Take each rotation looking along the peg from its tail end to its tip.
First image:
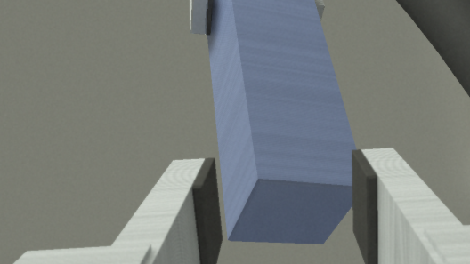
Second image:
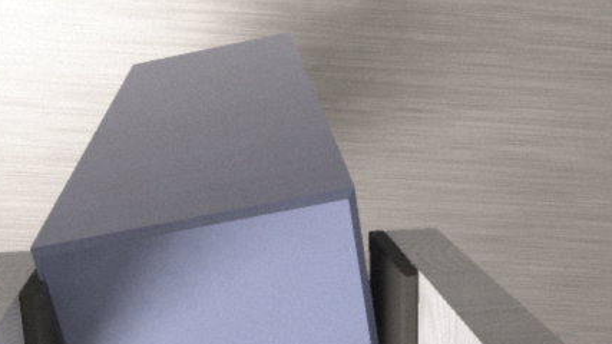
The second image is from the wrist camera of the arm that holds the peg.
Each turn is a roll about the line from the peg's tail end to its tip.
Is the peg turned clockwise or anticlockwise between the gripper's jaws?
anticlockwise
